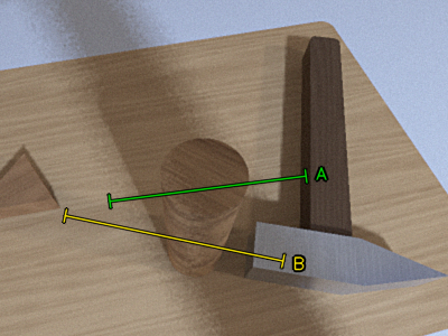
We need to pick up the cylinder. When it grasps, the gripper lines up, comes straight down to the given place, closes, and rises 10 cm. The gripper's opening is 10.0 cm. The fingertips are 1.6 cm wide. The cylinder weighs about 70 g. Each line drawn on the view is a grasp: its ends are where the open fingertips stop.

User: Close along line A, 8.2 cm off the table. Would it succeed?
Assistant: Yes
